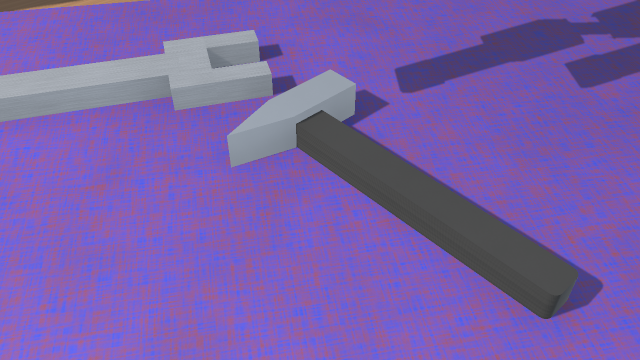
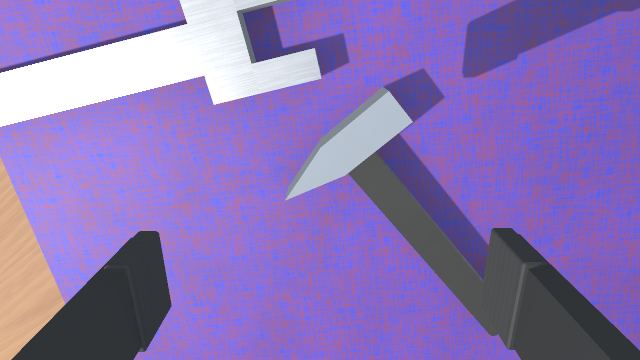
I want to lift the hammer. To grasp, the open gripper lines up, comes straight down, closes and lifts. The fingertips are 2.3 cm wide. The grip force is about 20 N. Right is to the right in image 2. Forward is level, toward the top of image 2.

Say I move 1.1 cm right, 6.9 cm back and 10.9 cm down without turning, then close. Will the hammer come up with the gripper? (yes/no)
no

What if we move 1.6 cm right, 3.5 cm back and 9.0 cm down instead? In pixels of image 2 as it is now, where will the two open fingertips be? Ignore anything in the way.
[268, 232] and [438, 231]
